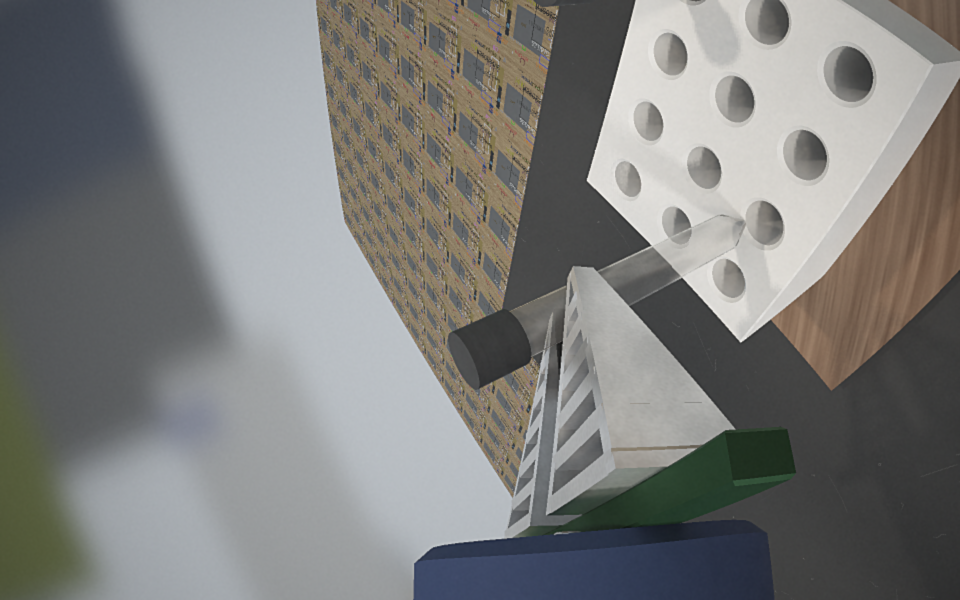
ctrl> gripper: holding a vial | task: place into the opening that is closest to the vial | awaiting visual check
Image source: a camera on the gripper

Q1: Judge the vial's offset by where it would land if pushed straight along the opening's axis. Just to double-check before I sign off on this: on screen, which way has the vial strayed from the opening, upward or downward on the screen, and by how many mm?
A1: Upward, 3.3 mm
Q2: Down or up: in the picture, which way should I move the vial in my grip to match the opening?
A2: down
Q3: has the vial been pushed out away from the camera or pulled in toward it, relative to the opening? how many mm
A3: pushed out away from the camera, 6.9 mm
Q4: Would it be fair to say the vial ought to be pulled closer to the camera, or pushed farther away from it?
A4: pulled
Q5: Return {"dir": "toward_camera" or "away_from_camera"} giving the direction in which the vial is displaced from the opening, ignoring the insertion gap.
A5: {"dir": "away_from_camera"}
